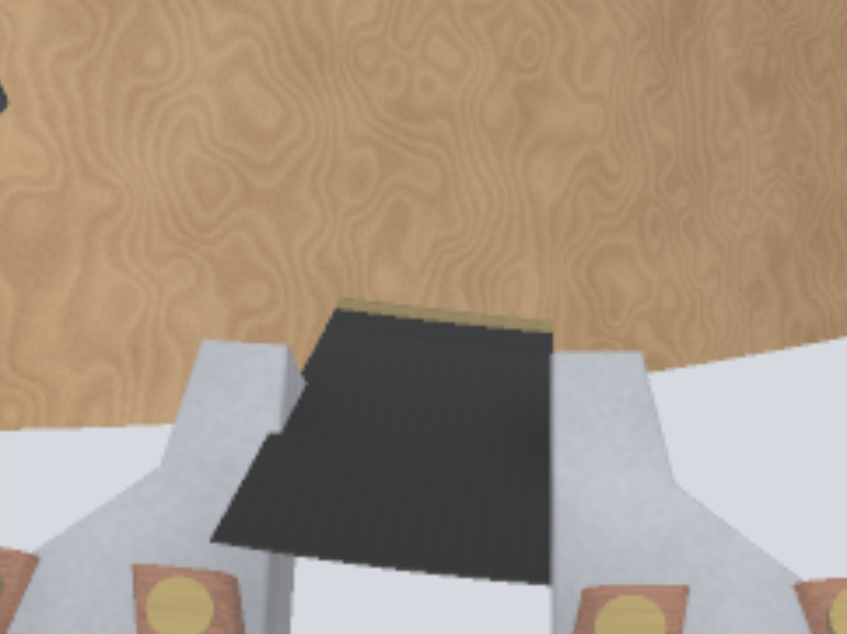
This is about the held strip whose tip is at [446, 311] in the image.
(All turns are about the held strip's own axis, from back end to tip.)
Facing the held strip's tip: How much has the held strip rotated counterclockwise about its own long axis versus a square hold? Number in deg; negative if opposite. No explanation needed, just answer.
+6
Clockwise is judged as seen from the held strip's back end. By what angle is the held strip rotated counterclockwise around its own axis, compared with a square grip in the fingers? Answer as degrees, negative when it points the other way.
-6
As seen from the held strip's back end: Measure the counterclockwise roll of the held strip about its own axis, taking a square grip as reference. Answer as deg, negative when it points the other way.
-6
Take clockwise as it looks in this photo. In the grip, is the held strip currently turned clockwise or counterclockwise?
Clockwise
